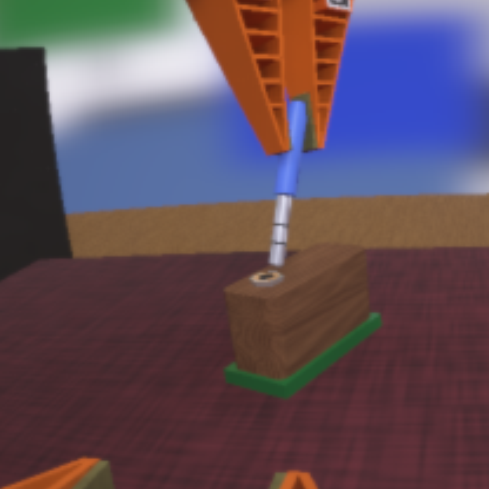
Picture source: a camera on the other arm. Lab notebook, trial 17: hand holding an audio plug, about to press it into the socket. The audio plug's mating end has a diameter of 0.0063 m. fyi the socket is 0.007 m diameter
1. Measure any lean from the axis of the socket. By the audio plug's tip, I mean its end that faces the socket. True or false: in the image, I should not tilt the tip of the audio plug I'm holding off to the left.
True

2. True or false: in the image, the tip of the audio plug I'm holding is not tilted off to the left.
False

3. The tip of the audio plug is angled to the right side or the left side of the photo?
It is angled to the left side.

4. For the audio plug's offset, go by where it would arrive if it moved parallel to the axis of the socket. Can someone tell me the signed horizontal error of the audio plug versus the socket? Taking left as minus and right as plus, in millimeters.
+5 mm

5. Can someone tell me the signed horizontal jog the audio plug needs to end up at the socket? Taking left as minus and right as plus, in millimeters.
-5 mm

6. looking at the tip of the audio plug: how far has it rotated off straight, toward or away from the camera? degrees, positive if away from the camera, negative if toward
-16°
